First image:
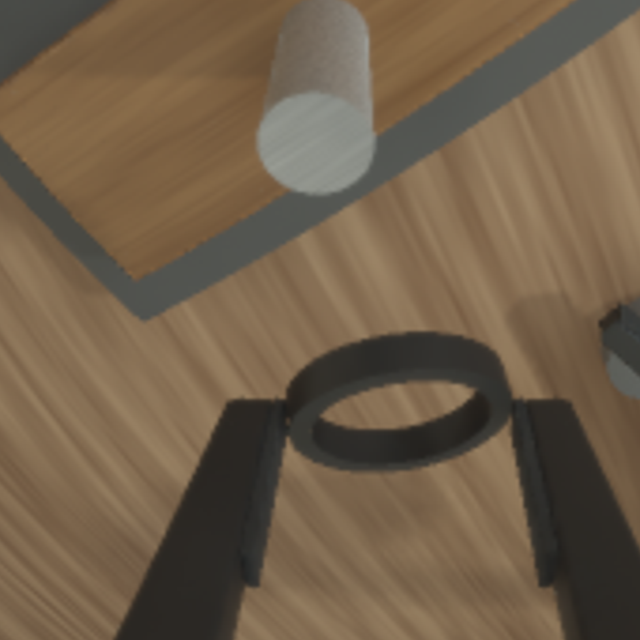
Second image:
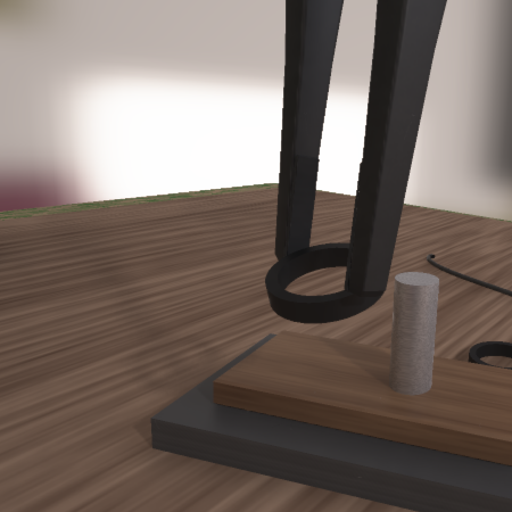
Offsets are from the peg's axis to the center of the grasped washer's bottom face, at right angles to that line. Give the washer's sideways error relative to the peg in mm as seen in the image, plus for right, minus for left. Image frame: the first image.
+10.1 mm

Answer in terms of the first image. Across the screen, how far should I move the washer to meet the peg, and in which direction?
10.1 mm to the left

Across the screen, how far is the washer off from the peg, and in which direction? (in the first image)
10.1 mm to the right

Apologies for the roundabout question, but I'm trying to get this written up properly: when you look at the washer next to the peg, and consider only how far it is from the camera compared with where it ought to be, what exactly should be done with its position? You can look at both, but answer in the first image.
Move it closer to the camera

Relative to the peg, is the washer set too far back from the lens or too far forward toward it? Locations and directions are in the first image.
Too far back from the lens, 39.6 mm.

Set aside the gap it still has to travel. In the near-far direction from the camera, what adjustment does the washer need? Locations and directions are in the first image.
Move it nearer the camera.

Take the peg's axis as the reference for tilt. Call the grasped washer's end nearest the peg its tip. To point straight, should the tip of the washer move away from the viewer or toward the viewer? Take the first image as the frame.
away

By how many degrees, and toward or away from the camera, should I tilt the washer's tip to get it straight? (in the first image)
14.6 degrees, away from the camera.

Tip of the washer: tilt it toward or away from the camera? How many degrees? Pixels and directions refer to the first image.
Away, 14.6°

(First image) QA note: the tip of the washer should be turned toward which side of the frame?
Right

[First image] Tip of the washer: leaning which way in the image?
Left

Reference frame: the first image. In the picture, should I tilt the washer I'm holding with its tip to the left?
No
